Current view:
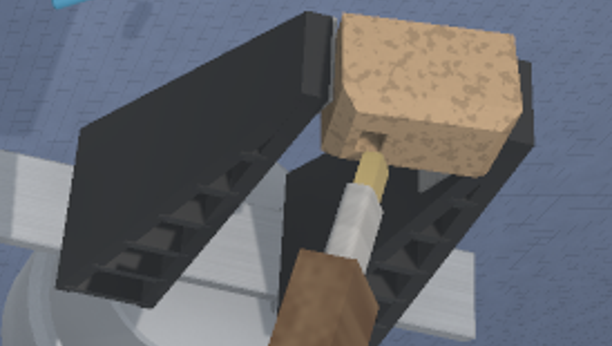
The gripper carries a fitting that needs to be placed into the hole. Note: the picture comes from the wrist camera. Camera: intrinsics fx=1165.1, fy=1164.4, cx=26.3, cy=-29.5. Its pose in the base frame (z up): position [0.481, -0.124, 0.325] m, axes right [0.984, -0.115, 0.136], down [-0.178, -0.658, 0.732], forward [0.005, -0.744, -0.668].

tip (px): (377, 159)
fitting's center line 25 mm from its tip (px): (330, 310)
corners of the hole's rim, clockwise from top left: (362, 131), (386, 134), (378, 153), (354, 149)
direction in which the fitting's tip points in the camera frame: [0.41, -0.75, 0.52]
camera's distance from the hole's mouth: 18.1 cm
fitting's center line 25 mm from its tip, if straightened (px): (381, 317)
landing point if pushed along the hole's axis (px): (377, 151)
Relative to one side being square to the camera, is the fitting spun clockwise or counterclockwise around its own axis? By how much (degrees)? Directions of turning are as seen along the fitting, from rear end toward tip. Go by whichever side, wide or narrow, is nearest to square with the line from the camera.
Hard to tell from this view: somewhere between 16° counterclockwise and 47° counterclockwise. A closer look or another angle would help.
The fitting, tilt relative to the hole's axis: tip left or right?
right
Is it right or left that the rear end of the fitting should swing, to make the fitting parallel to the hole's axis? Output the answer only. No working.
right
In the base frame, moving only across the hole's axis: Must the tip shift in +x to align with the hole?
no
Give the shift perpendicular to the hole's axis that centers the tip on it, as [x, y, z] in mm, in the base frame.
[-1.1, 2.2, -0.4]
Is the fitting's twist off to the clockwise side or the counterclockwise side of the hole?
counterclockwise
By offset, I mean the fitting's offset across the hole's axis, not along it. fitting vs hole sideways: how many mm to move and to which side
1 mm, left
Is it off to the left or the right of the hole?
right
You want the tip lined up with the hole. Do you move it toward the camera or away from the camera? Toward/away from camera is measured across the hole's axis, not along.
toward
